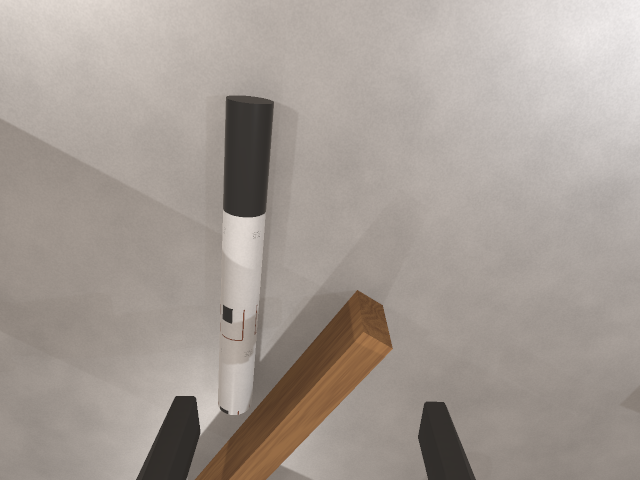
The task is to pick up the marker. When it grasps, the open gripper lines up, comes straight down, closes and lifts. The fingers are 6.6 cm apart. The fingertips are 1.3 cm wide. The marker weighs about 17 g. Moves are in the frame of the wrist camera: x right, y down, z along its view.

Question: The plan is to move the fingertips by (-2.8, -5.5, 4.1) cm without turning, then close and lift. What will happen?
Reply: It's held firmly, and lifts cleanly.

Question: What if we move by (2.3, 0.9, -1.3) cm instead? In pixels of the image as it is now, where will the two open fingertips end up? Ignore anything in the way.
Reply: (269, 470) and (517, 475)

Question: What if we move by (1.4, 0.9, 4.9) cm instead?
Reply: (266, 387) and (426, 391)

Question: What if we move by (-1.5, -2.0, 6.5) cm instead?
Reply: (207, 311) and (354, 315)
